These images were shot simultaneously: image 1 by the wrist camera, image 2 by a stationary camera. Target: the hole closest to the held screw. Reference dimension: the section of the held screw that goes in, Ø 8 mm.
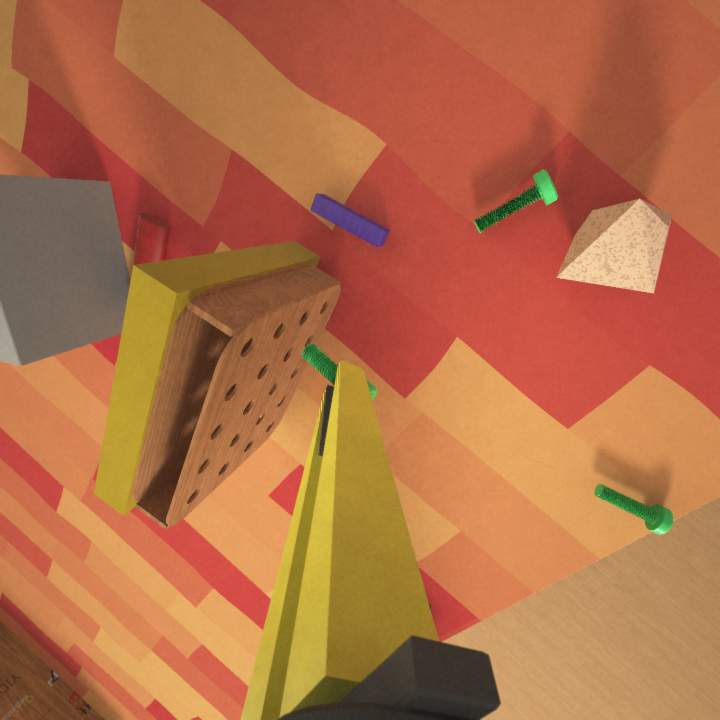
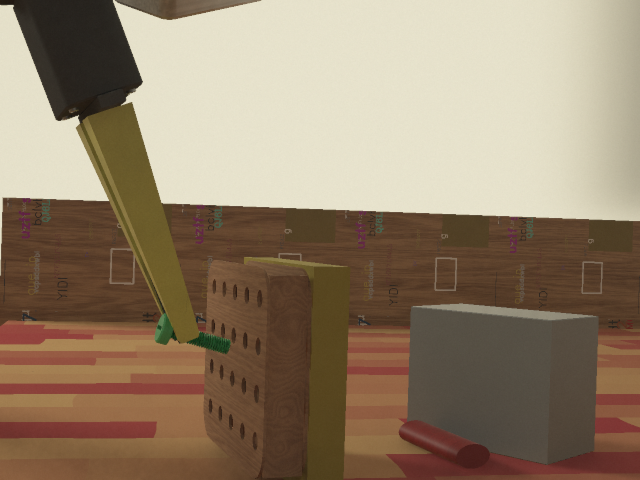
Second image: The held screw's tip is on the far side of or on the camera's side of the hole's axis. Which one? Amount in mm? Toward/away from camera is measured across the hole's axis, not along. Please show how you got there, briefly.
The second image: tip at (228, 347), hole at (258, 346)
The first image: tip at (307, 349), hole at (279, 330)
Let g be the gap along the axis, d the offset away from the second image's camera, and s the offset downward in the second image
s ≈ 0.2 mm
In the second image it looks 15.3 mm out along the axis: 0.96 g + 0.28 d = 15.3
In the first image it looks 0.5 mm across the axis (down is positive): 0.79 d - 0.62 s = 0.5
Solving: g = 15.7 mm, d = 0.8 mm
Answer: far side, 0.8 mm

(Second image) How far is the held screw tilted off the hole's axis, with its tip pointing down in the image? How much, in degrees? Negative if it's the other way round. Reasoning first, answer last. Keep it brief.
Tip at (228, 347)
30 mm back along its center line: (172, 331)
If it were straight, that would be at (169, 347)
The difference has a component of 16.7 px up in the image
At about 2.02 px/mm, that's 16.7 / 2.02 = 8.3 mm
Its rear end leans asin(8.3 / 30) = 16° that way, so its tip points down in the image
Answer: 16

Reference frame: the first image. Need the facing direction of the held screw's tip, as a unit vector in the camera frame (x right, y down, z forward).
[-0.71, -0.61, 0.36]

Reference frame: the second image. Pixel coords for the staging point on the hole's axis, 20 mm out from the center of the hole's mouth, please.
(220, 346)

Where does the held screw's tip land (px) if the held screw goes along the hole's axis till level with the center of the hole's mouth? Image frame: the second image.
(257, 346)

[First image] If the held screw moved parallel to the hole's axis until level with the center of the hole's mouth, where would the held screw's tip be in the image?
(279, 331)

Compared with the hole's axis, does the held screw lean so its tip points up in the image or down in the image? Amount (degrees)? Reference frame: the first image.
up, 8 degrees

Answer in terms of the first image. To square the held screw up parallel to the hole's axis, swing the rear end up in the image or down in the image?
up

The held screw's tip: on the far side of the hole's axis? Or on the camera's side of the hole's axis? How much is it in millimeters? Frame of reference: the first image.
far side, 0.6 mm

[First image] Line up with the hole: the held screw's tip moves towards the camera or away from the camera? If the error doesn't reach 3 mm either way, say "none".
none
